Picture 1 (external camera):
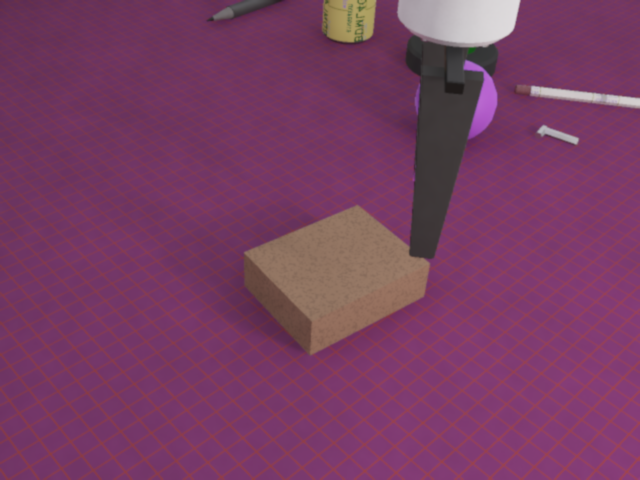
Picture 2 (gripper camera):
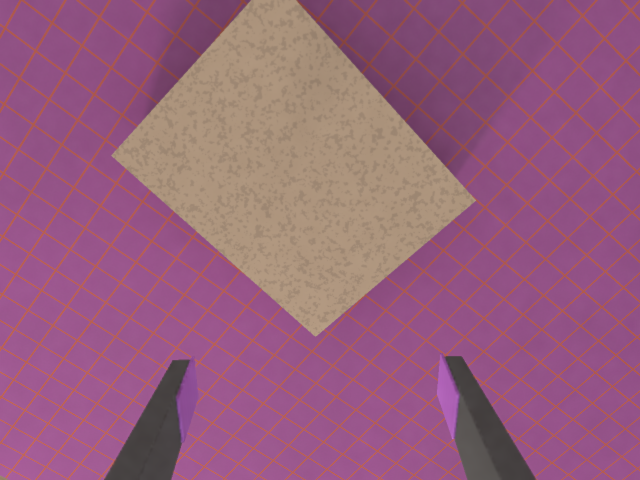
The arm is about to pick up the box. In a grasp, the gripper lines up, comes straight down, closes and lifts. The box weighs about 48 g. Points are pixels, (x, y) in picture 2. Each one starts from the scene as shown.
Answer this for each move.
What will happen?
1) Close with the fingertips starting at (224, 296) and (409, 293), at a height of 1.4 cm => It slips out as the fingers close.
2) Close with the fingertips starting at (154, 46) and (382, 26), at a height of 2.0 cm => It slips out as the fingers close.
